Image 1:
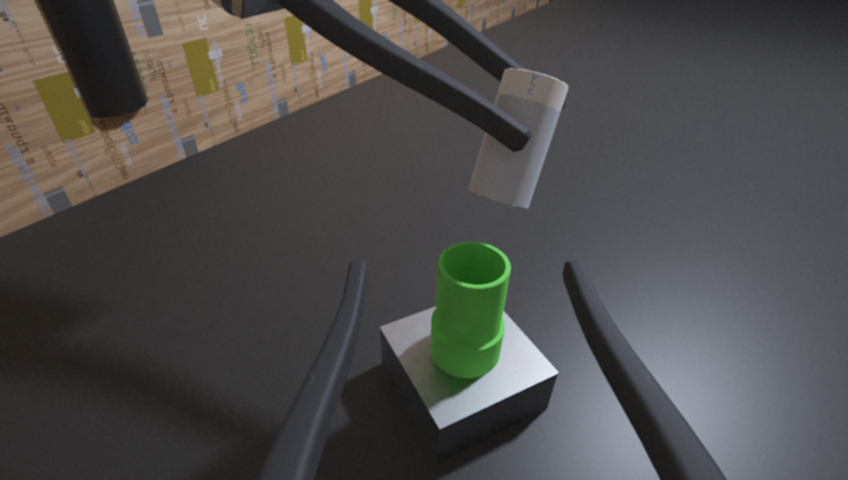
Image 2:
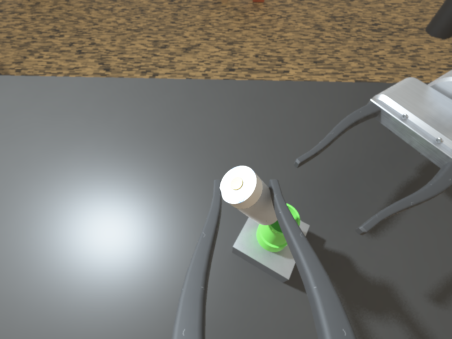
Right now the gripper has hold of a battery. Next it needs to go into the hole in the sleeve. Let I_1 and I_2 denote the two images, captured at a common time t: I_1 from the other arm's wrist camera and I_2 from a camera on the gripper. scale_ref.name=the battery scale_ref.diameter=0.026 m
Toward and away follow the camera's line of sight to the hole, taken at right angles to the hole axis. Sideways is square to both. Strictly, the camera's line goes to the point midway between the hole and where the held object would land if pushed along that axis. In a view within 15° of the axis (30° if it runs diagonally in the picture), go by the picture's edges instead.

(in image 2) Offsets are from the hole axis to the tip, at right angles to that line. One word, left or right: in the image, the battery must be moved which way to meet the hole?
right
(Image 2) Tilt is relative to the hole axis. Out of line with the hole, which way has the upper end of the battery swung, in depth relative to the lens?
Toward the lens
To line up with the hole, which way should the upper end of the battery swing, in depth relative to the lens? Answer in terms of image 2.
Away from the lens
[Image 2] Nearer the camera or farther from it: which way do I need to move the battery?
Farther from it.
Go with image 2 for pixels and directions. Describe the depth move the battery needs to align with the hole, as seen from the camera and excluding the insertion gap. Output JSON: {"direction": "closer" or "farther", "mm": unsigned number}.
{"direction": "farther", "mm": 9.7}
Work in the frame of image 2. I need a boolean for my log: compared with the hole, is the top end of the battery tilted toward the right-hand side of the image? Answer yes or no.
no
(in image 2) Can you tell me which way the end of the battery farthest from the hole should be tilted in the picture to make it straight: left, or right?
Right
